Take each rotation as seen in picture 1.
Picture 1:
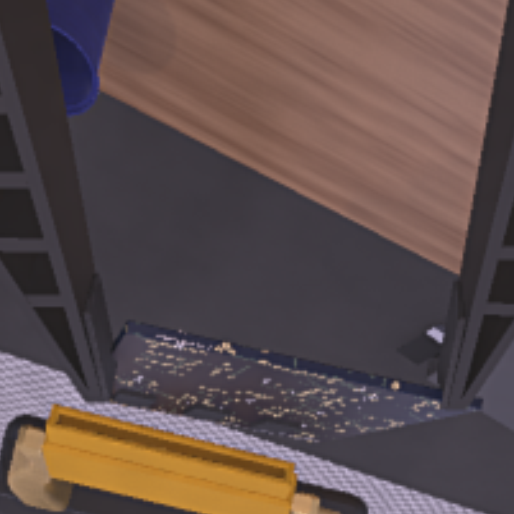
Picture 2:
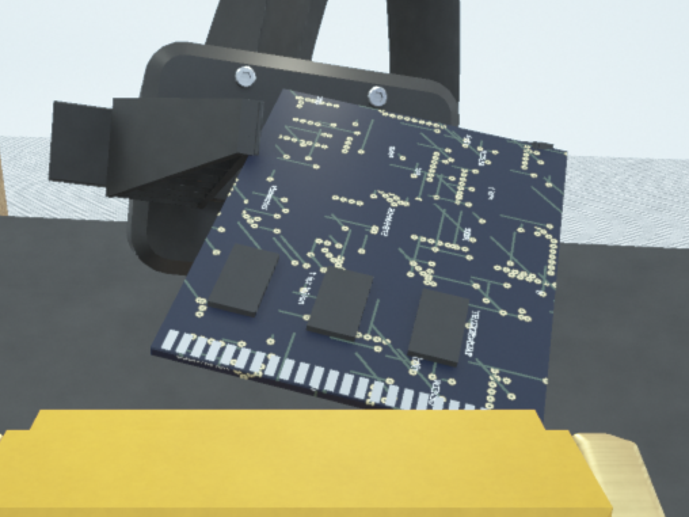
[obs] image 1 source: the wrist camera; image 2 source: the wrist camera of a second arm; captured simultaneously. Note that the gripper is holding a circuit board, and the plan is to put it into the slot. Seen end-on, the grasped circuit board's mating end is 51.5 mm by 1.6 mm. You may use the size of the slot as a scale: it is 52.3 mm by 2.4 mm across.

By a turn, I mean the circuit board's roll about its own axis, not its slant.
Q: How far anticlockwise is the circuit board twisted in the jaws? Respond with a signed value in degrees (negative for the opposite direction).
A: -7
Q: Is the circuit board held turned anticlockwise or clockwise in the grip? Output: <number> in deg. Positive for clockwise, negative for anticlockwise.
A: +7
